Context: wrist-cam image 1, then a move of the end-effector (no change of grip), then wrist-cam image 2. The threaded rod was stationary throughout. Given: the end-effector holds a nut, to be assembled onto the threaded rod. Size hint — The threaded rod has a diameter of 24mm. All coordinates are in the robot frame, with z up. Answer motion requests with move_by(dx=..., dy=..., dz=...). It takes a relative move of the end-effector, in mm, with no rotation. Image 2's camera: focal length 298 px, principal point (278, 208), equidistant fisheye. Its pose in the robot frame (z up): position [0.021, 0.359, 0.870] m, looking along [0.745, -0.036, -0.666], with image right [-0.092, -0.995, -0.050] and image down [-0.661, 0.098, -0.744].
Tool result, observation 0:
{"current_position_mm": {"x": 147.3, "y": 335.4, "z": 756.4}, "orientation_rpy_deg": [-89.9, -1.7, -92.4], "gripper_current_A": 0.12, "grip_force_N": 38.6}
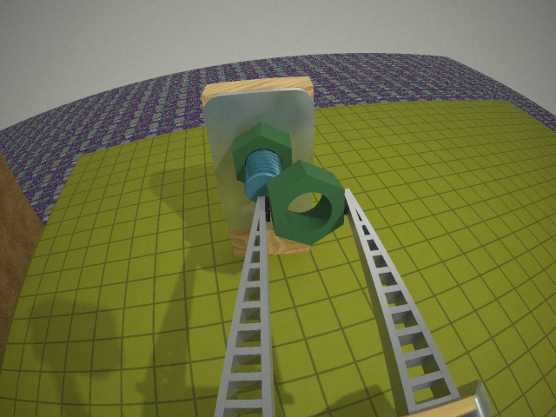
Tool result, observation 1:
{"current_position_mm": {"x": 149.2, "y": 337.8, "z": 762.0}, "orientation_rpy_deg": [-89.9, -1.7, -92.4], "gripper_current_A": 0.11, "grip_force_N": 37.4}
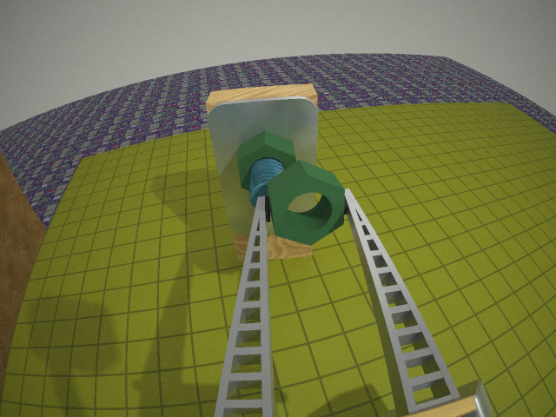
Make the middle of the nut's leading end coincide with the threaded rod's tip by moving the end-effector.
move_by(dx=4.7, dy=19.1, dz=-5.0)
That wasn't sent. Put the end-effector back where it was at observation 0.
move_by(dx=-1.9, dy=-2.4, dz=-5.6)
